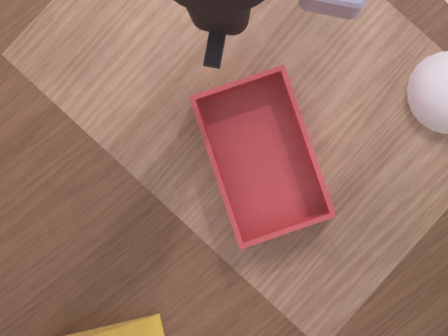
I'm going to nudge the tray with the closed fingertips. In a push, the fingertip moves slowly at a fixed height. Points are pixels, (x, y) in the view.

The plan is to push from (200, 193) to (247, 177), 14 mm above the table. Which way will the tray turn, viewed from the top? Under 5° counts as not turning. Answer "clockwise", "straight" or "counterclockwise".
counterclockwise
